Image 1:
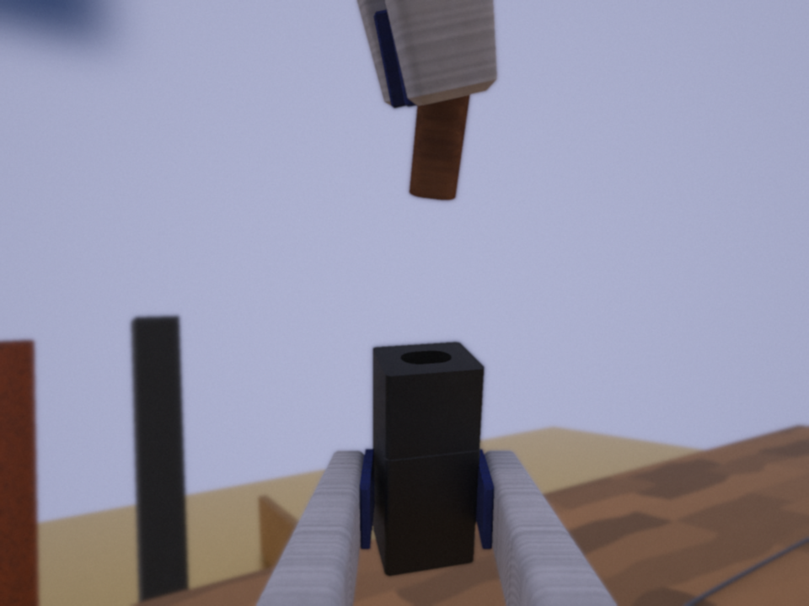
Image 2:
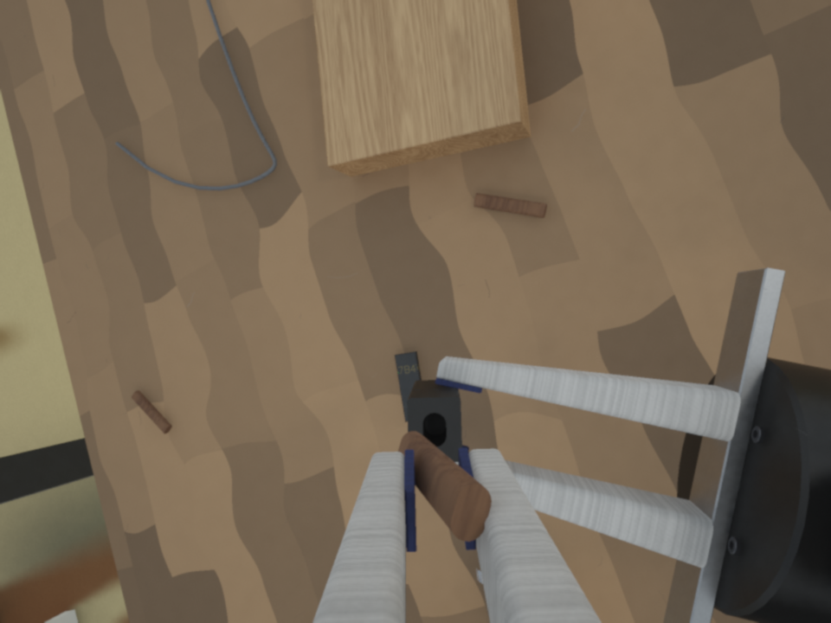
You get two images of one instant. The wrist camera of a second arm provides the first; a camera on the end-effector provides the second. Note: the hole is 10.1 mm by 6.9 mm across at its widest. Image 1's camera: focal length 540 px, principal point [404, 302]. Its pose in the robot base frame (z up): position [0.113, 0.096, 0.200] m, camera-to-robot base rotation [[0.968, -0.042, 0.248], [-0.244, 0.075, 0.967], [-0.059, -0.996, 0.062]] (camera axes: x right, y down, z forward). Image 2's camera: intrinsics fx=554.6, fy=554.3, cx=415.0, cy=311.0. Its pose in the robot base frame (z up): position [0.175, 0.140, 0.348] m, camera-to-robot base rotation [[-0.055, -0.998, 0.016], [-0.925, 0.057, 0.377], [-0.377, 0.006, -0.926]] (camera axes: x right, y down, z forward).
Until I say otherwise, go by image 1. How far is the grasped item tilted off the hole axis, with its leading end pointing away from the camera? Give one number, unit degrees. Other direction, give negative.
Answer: 15
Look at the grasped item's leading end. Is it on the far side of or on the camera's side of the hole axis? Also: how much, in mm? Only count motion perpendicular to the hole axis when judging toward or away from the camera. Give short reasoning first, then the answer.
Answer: Leading end at [432, 194], hole at [426, 357]
Gap along the axis ≈ 30.9 mm
Pushed straight in, it lands at [428, 347]
Its miss has a component of 9.6 px away from the camera
Scale that way ≈ 1.75 px/mm
Offset = 9.6 / 1.75 = 5.5 mm
=> 5.5 mm to the far side
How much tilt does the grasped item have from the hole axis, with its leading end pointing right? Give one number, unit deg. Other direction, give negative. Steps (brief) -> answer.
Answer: Leading end at [432, 194]
10 mm back along its center line: [438, 141]
If it were straight, that would be at [433, 139]
The difference has a component of 4.7 px right
At about 5.49 px/mm, that's 4.7 / 5.49 = 0.9 mm
Its rear end leans asin(0.9 / 10) = 5° that way, so its leading end points left
=> -5
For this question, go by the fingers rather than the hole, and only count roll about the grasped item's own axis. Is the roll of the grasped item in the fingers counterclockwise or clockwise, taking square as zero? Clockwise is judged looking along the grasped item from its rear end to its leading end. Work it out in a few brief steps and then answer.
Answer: Across its leading end, its midline runs from [409, 191] to [455, 197]
Square in the fingers, that would run from [409, 194] to [454, 194]
So it's rolled about 19° clockwise
=> Clockwise
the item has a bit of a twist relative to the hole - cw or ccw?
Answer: cw
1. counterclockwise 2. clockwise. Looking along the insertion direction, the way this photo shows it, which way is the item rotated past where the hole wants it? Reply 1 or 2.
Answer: 2
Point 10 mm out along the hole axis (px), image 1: [427, 307]
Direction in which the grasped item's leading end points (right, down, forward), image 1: [-0.09, 0.86, 0.50]
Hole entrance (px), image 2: [434, 429]
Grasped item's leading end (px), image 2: [410, 450]
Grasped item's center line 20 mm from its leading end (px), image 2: [431, 471]
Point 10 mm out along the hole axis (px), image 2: [434, 437]
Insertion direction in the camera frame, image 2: [0.05, 0.00, 1.00]
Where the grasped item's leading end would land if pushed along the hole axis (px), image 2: [416, 423]
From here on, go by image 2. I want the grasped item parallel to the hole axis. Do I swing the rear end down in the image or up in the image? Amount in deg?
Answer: 1° down
